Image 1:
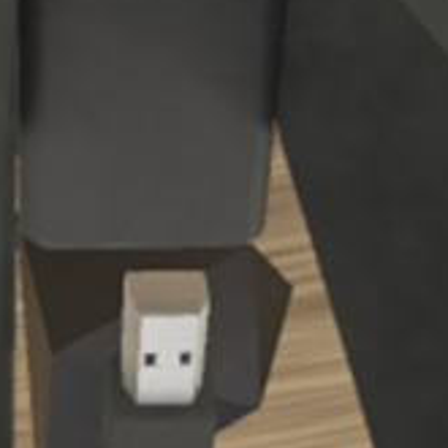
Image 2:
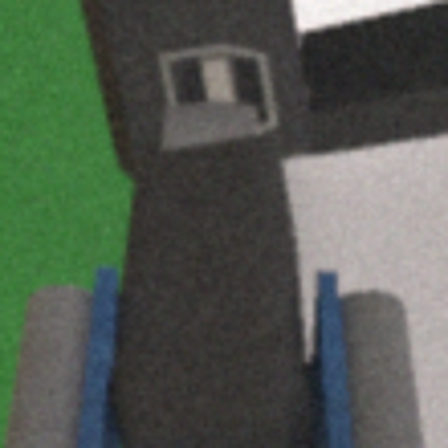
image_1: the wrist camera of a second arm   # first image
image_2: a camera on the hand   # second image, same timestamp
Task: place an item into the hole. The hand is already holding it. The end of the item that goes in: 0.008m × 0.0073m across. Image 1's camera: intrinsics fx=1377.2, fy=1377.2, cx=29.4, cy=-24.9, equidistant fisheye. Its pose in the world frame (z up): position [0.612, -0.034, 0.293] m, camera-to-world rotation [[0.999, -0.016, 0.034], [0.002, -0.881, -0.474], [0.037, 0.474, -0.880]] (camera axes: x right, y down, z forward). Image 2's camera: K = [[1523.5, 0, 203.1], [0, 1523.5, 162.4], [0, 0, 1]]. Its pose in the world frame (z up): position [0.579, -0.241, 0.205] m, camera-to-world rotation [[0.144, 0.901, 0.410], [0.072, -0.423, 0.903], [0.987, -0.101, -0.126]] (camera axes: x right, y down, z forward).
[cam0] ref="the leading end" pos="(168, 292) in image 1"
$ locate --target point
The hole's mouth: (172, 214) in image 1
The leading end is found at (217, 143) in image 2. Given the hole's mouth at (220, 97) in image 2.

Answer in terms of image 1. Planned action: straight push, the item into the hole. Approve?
Yes. It's lined up and straight, so slide it straight in.
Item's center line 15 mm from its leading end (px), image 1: (159, 402)
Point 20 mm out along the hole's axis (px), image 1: (161, 371)
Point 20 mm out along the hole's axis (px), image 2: (220, 194)
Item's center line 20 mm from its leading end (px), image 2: (216, 255)
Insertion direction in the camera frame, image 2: [0.01, -0.42, 0.91]
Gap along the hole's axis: 9.7 mm
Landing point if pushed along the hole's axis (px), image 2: (217, 99)
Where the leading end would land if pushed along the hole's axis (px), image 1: (173, 212)
